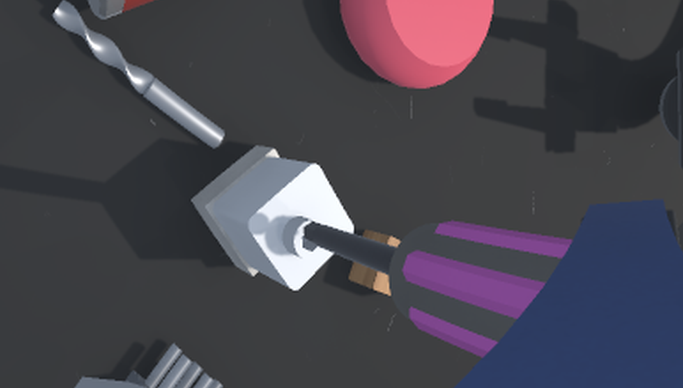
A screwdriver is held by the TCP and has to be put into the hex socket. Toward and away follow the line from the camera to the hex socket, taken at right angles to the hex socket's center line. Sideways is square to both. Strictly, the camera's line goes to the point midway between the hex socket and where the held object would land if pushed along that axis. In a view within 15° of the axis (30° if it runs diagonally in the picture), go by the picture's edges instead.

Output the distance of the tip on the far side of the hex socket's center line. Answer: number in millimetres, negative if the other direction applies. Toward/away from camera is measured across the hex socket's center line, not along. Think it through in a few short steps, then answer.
Tip at (312, 232), hex socket at (310, 240)
Gap along the axis ≈ 5.2 mm
Pushed straight in, it lands at (304, 229)
Its miss has a component of 9.7 px nearer to the camera
Scale that way ≈ 2.55 px/mm
Offset = 9.7 / 2.55 = 3.8 mm
=> -3.8
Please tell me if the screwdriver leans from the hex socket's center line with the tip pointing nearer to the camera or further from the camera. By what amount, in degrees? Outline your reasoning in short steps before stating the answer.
If it were straight, the screwdriver would be seen about 33° from end-on
It's seen about 21° from end-on
Its tail end leans 33 - 21 = 12° nearer to the camera, so its tip points further from the camera
=> Further, 12 degrees
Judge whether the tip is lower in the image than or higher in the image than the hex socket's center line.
Higher
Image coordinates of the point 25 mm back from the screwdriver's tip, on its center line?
(342, 243)
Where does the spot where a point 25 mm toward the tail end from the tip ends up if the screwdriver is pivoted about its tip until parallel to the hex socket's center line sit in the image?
(356, 246)
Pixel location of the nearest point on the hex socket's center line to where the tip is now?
(318, 243)
